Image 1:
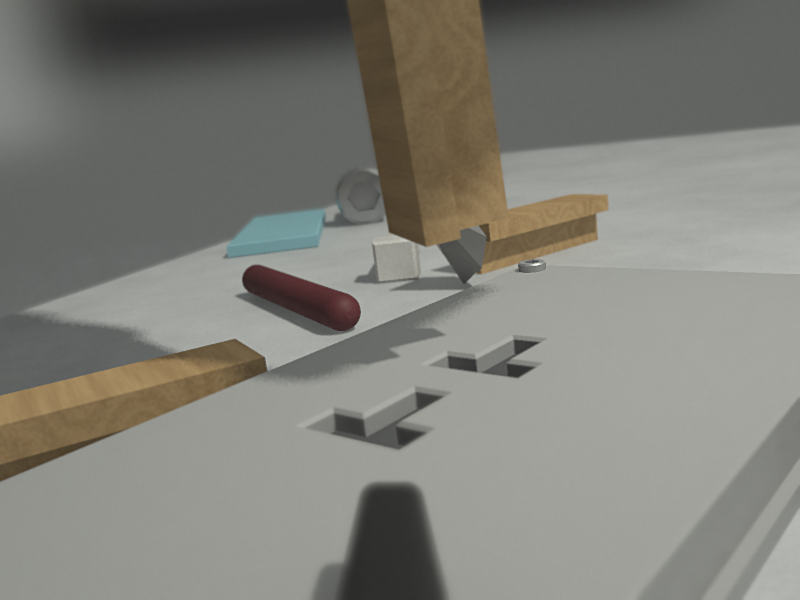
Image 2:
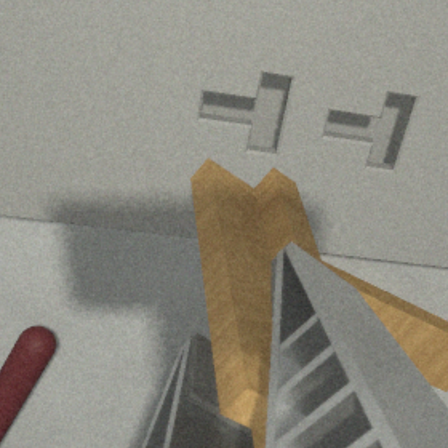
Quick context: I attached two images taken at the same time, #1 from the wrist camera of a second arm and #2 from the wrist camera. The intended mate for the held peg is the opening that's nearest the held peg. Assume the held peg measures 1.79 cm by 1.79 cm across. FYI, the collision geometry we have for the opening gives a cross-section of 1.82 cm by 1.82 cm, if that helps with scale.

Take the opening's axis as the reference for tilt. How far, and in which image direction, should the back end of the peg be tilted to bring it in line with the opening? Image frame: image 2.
4° to the left

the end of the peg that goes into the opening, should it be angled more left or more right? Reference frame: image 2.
right

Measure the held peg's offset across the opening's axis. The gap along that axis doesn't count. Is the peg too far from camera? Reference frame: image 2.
Yes

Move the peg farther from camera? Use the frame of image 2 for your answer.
No

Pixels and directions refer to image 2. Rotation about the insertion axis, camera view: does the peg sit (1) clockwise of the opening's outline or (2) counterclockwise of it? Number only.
1

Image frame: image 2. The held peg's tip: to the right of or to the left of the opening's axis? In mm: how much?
3.4 mm left

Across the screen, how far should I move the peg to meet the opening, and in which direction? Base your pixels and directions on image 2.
3.4 mm to the right

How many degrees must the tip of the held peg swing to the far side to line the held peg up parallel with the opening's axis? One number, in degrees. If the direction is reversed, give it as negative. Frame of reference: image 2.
+1

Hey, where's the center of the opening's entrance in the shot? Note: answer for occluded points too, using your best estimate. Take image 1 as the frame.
[499, 352]

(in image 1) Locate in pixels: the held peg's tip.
[454, 227]

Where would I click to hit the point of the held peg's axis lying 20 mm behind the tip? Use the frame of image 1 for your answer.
[436, 108]

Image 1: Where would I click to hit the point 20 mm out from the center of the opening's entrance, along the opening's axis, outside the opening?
[488, 236]

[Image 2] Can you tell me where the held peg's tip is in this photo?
[234, 191]

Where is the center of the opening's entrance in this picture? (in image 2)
[243, 112]

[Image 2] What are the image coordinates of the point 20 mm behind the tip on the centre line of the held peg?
[246, 247]

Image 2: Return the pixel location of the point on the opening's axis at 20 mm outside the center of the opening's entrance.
[247, 155]

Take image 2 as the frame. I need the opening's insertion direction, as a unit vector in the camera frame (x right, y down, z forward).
[-0.08, -0.60, 0.79]

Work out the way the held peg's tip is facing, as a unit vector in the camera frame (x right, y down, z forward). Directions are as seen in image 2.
[-0.15, -0.61, 0.77]

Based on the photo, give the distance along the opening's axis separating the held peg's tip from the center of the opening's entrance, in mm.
21.1

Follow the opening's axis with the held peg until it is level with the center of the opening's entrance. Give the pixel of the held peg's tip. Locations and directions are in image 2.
[230, 143]

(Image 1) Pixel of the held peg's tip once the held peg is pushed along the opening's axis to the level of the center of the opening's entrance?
[467, 345]
